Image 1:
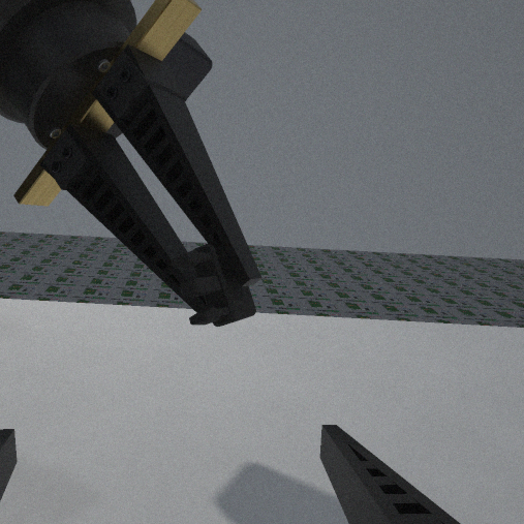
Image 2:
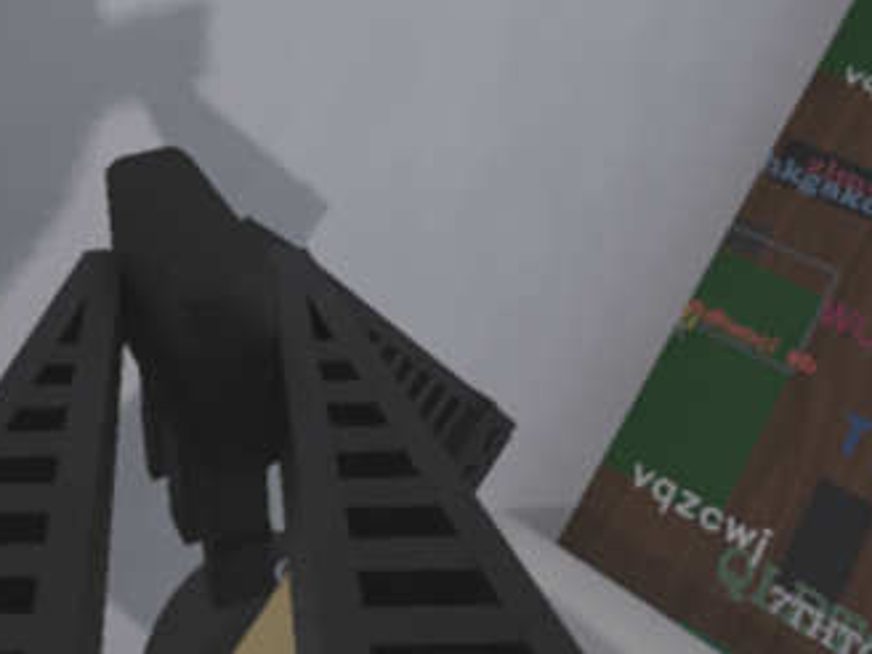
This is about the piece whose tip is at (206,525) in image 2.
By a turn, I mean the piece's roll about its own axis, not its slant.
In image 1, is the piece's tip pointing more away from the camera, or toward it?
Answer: Toward
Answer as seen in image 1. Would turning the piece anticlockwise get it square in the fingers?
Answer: Yes
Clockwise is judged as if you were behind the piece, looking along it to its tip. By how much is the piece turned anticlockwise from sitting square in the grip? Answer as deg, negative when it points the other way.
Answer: 20
